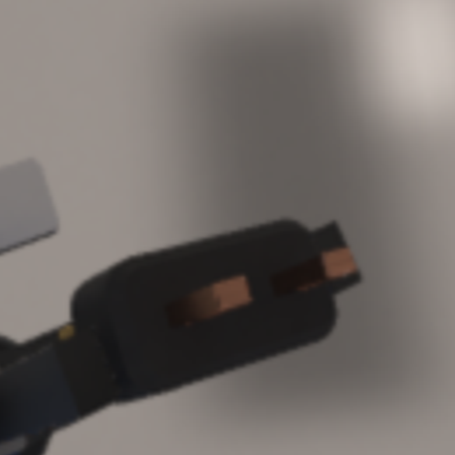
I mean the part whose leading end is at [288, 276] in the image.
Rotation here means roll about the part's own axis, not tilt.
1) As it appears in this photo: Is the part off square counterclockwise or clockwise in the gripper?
Clockwise
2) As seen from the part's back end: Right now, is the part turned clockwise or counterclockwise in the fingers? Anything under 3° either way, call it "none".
Counterclockwise
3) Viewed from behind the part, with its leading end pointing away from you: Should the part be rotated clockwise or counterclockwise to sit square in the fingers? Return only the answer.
Clockwise
